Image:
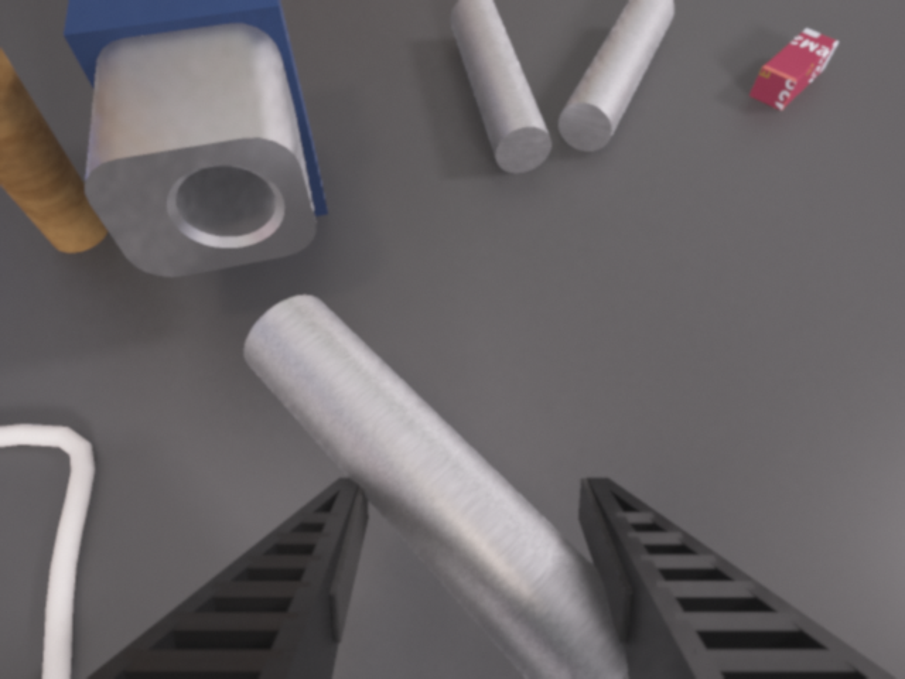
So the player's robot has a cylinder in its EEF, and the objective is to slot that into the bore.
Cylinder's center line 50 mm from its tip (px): [431, 485]
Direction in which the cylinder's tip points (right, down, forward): [-0.69, -0.61, 0.40]

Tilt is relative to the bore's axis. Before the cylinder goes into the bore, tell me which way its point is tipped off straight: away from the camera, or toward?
Away

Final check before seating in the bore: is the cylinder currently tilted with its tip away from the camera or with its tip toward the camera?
It is tilted with its tip 6° away from the camera.

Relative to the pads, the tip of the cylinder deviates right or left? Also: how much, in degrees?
Left, 43°
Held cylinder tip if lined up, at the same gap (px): [237, 328]
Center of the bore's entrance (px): [227, 209]
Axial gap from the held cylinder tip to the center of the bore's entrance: 38.2 mm
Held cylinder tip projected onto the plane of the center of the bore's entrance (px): [270, 218]
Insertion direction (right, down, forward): [-0.25, -0.81, 0.53]
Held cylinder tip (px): [286, 333]
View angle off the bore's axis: 43°

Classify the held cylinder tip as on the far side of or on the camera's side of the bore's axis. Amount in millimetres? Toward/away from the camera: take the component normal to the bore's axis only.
Far side, 3.8 mm

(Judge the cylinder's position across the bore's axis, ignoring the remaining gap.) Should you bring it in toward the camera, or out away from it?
In toward the camera

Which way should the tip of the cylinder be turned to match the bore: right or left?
Right
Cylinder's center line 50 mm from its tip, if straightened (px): [315, 546]
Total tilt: 29°
